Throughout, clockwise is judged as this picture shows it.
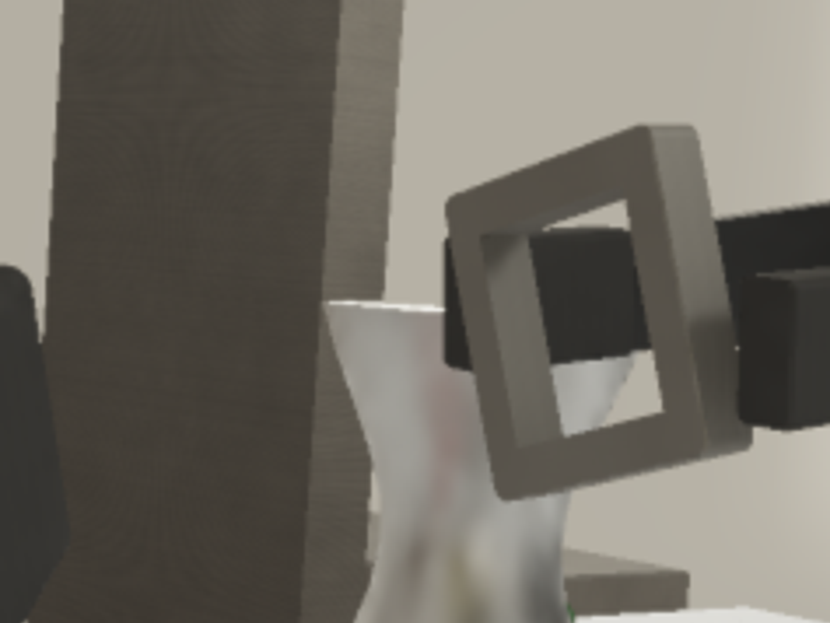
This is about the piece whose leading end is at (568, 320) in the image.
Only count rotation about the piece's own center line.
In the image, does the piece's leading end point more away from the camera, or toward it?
toward
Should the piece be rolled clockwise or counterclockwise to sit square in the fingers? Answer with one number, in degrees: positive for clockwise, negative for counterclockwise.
17
